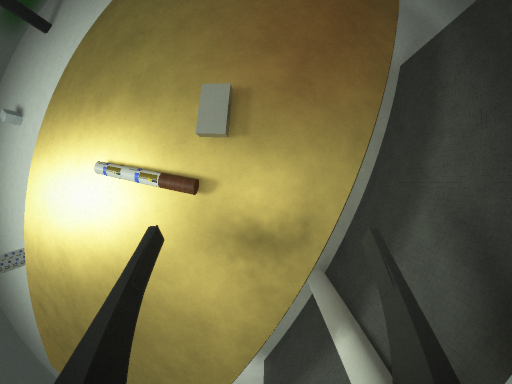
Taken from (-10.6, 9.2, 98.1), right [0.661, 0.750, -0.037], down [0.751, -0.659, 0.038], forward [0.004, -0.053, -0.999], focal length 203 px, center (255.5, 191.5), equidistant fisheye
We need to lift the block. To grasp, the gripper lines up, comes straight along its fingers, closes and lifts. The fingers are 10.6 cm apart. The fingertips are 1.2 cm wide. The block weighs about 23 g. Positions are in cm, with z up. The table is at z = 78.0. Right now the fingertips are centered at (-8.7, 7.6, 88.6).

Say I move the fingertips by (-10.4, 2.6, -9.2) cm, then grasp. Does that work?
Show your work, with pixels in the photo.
Open fingertips: (164, 117) and (266, 111)
Their height above the table: 1.5 cm
Way in: clear.
The fingers overlap it by 0.5 cm from their tips.
Width at the pads: 3.0 cm
Once gripped, the pads press on it about 5° from head-on.
Weight: about 23 g
Center of mass: (214, 110)
The pads can hold that.
Answer: Yes.

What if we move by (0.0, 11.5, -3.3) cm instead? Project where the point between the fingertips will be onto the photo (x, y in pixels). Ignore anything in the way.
(380, 115)

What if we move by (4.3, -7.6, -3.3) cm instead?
(225, 325)
